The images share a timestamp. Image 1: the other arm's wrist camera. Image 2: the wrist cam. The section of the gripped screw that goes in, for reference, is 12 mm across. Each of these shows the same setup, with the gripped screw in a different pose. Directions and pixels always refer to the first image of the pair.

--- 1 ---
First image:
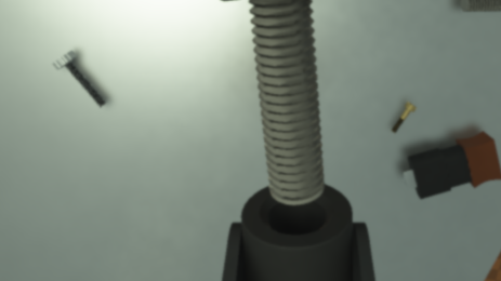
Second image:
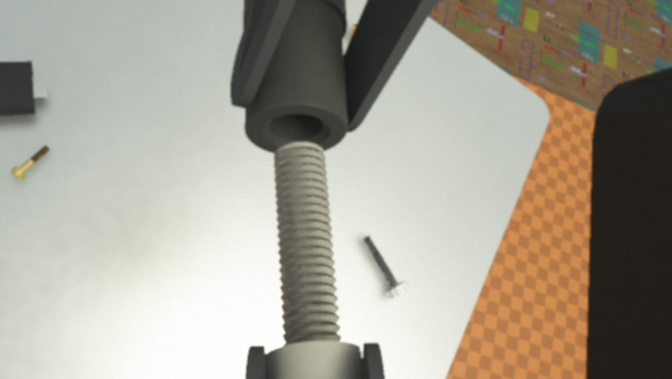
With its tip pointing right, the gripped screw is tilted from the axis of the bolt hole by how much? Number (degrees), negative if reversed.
2
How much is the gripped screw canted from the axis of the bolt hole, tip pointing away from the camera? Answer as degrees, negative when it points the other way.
2
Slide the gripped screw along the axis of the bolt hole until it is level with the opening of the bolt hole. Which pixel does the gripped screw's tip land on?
(298, 217)

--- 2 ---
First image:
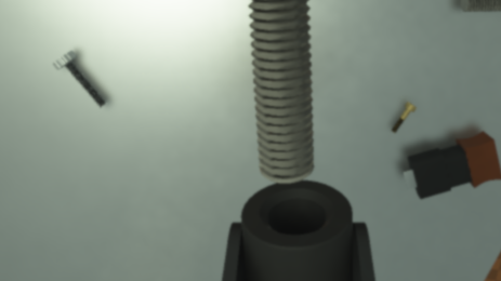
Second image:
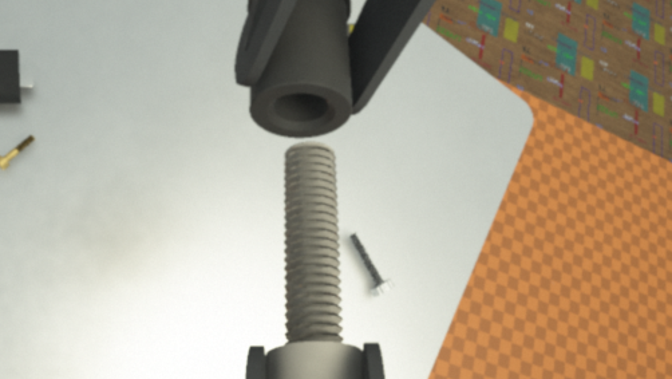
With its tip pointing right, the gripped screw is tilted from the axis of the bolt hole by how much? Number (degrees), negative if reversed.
0
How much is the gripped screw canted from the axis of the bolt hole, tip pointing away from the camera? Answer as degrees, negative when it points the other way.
0
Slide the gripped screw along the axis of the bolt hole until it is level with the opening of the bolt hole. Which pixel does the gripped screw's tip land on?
(288, 212)

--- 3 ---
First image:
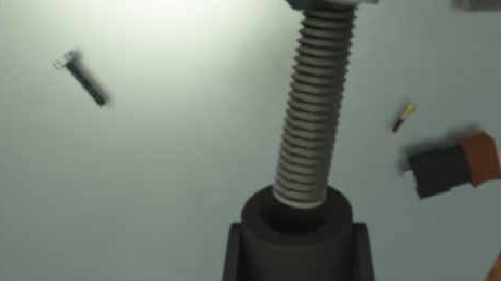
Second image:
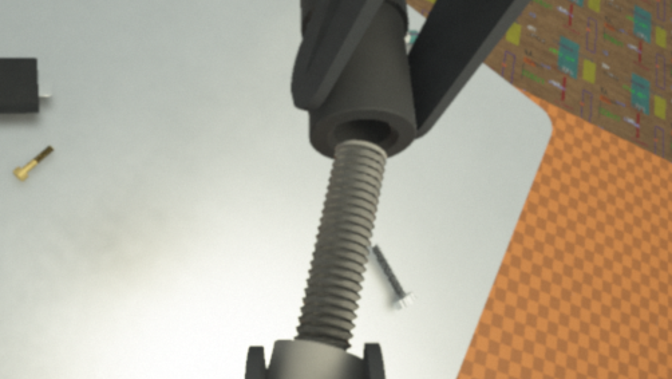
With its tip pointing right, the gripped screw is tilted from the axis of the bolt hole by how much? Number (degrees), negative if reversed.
-11
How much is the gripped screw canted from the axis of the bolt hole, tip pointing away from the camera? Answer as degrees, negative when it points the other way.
-8
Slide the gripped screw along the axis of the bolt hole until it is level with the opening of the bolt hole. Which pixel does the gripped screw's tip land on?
(299, 209)

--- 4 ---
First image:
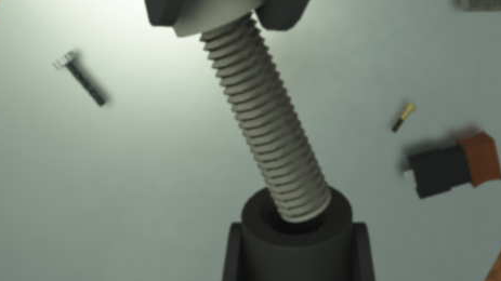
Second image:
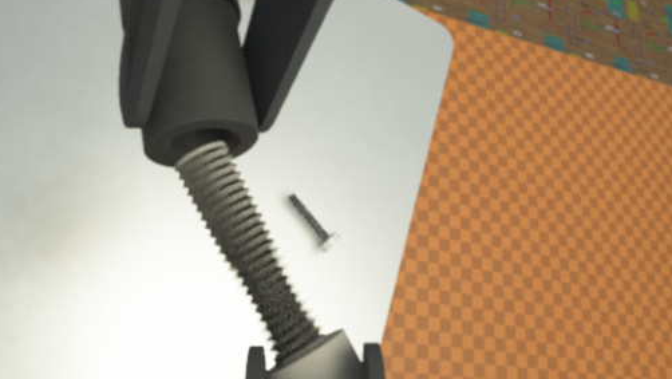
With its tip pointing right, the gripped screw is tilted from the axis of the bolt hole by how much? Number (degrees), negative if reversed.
20
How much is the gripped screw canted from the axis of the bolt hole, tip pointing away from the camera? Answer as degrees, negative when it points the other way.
-3
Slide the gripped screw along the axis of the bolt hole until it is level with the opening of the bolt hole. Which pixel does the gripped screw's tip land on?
(306, 218)
